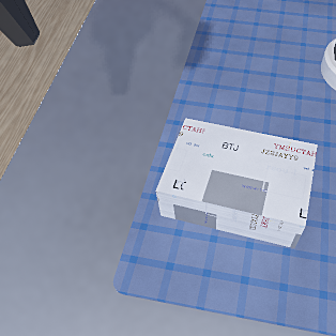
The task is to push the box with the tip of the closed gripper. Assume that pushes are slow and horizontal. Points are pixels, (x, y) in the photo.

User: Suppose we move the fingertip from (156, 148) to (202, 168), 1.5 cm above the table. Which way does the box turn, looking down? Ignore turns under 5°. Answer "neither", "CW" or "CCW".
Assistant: neither
